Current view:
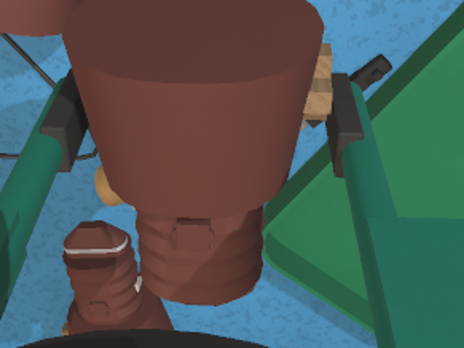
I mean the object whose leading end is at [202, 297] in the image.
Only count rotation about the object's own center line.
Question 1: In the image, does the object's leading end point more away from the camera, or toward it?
Away

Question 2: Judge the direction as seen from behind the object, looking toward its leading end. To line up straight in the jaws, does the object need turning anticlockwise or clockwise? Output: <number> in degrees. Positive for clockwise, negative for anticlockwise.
-2

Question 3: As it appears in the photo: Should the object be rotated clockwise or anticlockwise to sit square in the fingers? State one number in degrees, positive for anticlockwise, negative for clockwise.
2
